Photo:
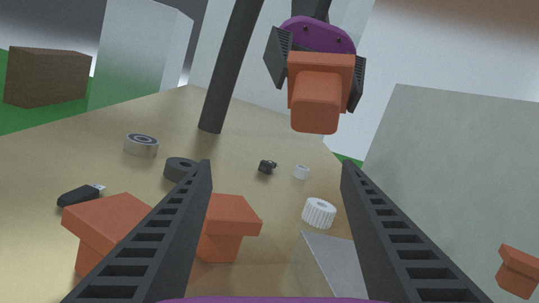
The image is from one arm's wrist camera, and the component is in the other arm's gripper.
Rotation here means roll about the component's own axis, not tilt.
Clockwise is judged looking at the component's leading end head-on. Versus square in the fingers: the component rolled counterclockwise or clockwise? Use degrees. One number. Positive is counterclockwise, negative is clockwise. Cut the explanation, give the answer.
18
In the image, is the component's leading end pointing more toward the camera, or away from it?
Toward
